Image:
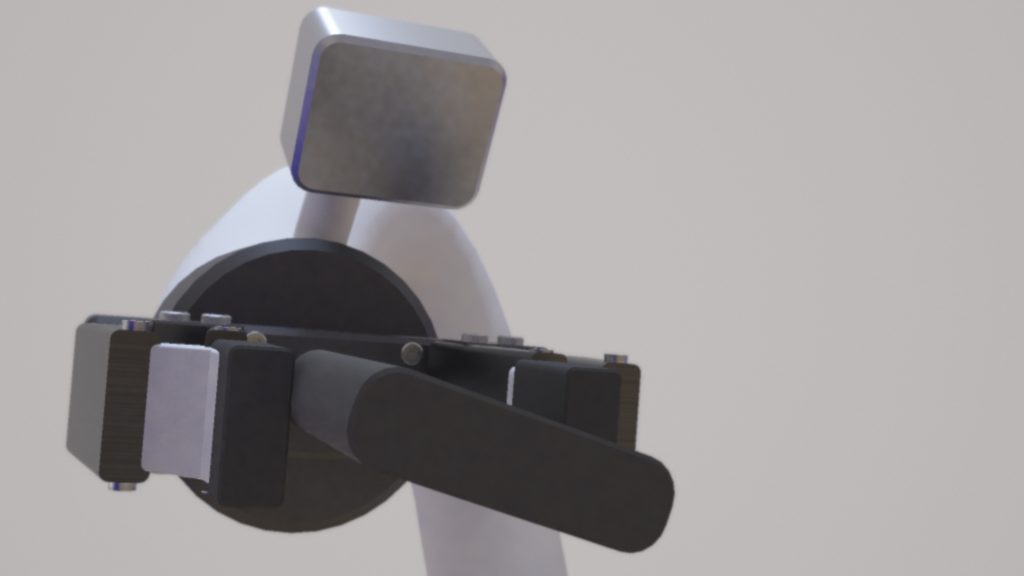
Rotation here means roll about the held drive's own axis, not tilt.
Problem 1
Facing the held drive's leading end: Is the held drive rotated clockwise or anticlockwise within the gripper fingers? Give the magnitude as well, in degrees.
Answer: Clockwise, 16 degrees
